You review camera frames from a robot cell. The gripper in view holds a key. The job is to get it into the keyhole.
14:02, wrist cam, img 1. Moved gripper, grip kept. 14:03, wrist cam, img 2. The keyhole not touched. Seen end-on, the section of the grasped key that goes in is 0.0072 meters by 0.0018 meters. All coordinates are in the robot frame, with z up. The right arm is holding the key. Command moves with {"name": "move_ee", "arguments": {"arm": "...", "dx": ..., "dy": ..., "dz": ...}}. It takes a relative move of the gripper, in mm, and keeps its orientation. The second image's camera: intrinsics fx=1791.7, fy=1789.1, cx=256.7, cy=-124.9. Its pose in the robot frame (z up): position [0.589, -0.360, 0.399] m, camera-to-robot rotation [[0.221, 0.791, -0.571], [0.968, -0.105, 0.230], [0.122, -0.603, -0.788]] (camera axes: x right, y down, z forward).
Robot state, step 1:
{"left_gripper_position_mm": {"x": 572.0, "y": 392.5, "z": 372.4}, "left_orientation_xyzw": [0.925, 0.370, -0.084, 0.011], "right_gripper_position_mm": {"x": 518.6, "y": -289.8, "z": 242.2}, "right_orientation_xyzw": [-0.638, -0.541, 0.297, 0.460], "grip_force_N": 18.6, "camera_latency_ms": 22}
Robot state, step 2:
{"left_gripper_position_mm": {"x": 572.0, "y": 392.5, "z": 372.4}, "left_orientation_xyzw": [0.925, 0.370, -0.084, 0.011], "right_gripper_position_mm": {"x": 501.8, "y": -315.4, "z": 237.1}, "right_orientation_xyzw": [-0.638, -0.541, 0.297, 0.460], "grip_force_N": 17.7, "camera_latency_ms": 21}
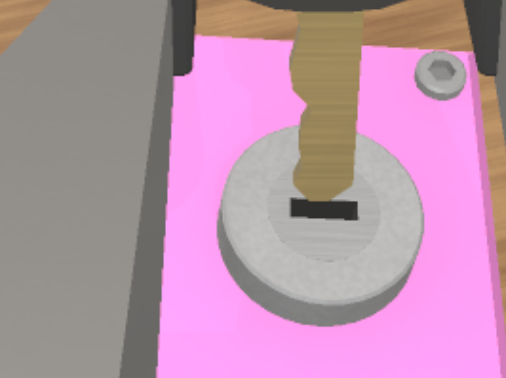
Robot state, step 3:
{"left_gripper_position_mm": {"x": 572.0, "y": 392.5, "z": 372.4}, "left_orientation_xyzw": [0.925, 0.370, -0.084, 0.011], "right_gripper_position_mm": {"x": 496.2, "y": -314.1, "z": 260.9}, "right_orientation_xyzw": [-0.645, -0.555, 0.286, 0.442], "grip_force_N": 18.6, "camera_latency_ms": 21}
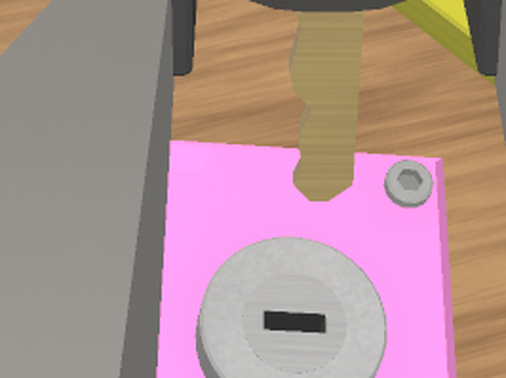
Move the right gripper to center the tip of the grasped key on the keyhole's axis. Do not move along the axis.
{"name": "move_ee", "arguments": {"arm": "right", "dx": 1.2, "dy": 1.6, "dz": 0.0}}
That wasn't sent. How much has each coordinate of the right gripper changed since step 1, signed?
{"x": -22.4, "y": -24.3, "z": 18.7}
